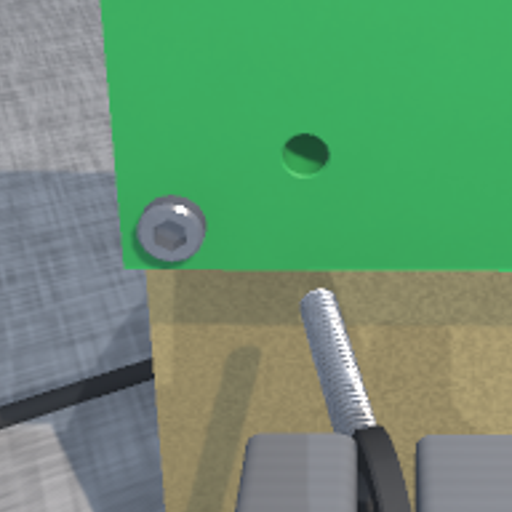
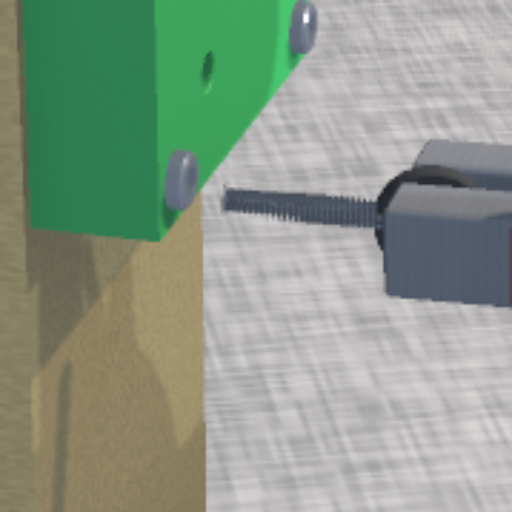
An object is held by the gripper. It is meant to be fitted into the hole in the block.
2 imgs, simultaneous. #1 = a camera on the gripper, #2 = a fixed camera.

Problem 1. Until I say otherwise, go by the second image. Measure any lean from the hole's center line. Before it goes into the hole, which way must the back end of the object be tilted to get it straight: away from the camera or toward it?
The back end must be tilted 17° toward the camera.
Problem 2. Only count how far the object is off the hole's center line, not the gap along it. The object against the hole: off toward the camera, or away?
away
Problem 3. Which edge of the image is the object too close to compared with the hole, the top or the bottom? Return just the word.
bottom
